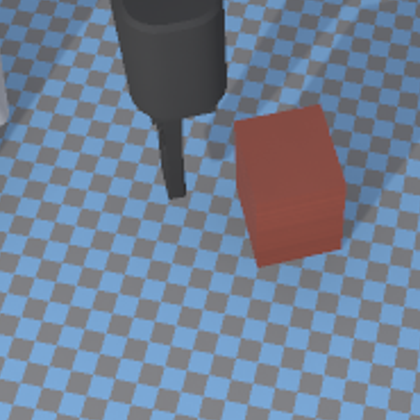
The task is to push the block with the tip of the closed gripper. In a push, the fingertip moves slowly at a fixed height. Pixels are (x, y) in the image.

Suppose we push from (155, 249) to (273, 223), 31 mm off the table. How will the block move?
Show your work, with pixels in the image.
In the image, it goes mostly right.
The center of mass is at (288, 186). Projected to the push's height, it's at (288, 176).
The push's line passes below the center of mass.
Pushing right, below the center of mass, turns it counterclockwise.
Answer: It slides, and turns counterclockwise by about 15° (seen from above).
